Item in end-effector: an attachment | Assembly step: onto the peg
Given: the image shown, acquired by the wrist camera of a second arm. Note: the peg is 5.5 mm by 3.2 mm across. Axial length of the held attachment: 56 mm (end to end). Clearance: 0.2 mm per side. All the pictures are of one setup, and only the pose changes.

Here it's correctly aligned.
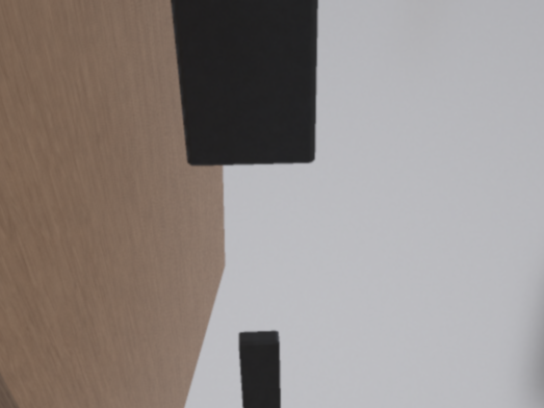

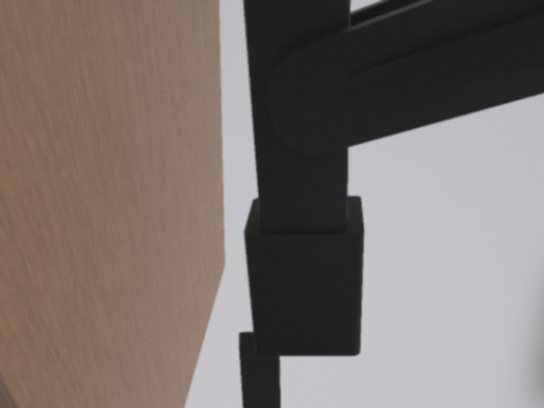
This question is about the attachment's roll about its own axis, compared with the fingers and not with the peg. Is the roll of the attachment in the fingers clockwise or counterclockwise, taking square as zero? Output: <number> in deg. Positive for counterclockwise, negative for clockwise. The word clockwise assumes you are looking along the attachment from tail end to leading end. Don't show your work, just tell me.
0

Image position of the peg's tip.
(258,335)

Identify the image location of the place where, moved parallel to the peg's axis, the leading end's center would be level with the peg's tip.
(308,336)

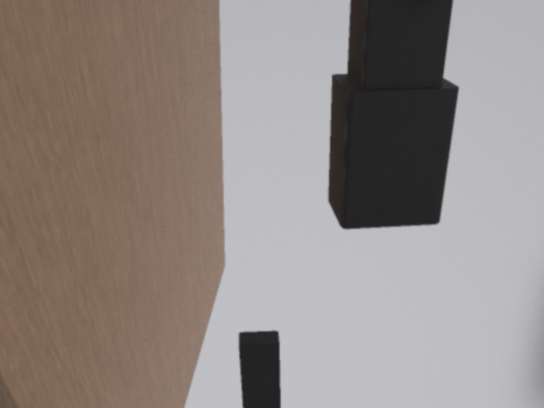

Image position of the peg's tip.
(258,335)

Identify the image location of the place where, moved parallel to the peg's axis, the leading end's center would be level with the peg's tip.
(374,292)

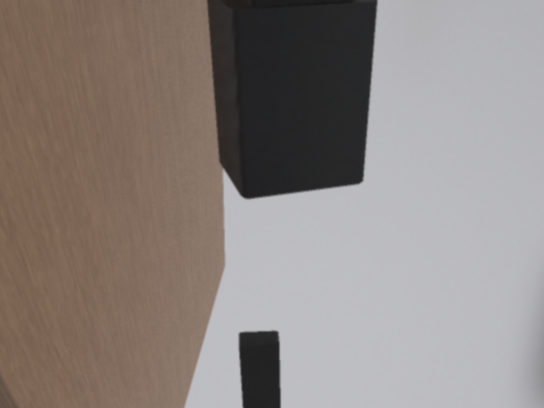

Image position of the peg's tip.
(258,335)

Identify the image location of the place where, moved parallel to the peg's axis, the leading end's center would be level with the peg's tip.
(290,345)

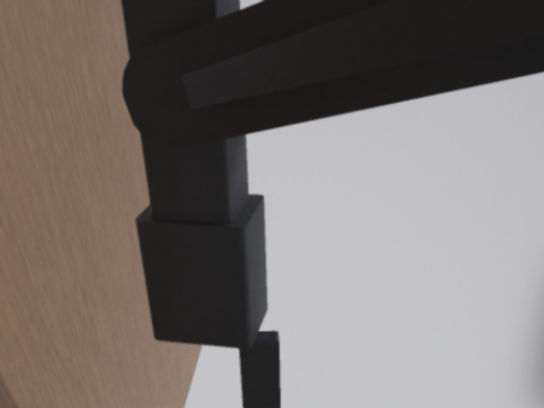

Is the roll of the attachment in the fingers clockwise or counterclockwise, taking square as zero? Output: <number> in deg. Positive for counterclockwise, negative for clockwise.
14

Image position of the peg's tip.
(258,335)

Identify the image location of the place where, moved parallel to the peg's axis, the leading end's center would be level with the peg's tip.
(213,325)

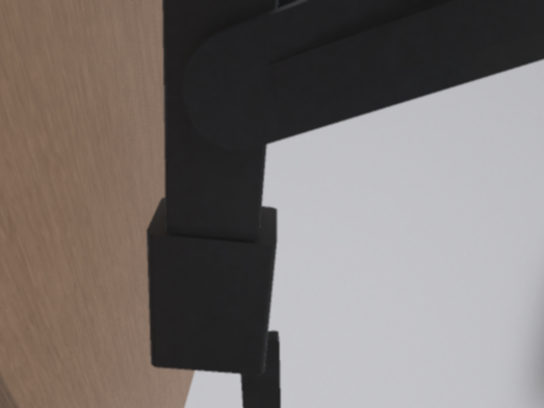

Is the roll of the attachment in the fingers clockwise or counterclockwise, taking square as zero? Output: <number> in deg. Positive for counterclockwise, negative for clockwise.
-3

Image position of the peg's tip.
(258,335)

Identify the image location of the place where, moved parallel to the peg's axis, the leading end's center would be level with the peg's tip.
(212,359)

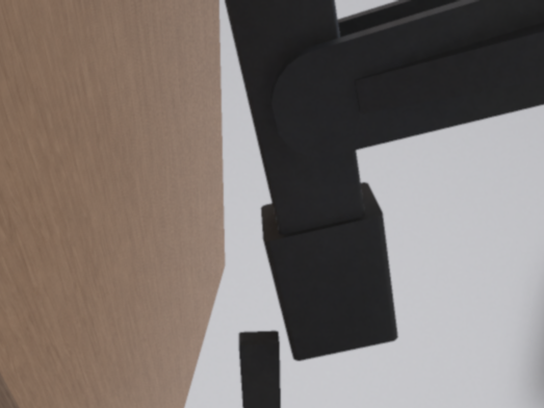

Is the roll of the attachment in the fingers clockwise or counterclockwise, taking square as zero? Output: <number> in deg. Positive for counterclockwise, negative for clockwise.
0

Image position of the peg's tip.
(258,335)

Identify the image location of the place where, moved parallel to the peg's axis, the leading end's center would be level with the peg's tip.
(340,338)

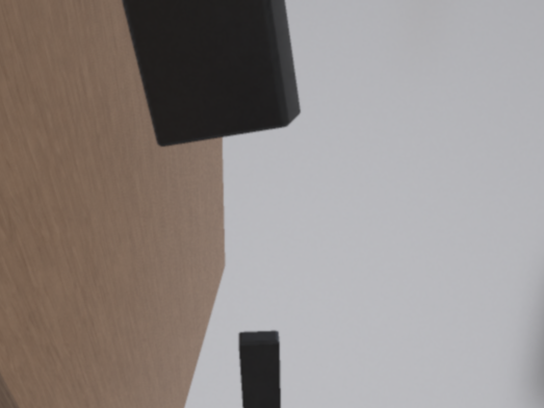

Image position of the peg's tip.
(258,335)

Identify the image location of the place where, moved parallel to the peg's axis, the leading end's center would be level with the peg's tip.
(245,348)
